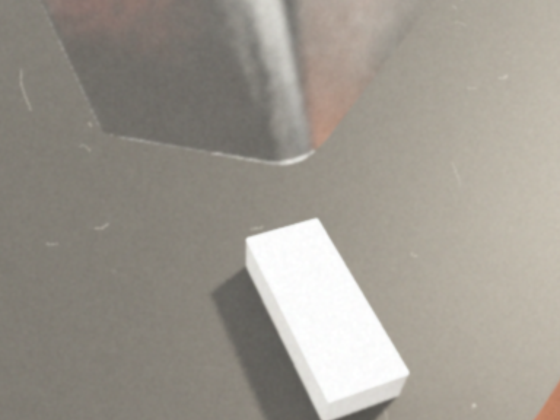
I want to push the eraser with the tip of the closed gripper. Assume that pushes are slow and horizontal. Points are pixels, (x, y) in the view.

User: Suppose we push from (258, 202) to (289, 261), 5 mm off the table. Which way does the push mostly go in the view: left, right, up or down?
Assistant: down

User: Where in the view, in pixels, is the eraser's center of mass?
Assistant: (319, 314)

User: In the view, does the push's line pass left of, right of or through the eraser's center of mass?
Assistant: Through it

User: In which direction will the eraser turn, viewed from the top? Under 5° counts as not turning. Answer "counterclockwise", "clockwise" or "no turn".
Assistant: no turn
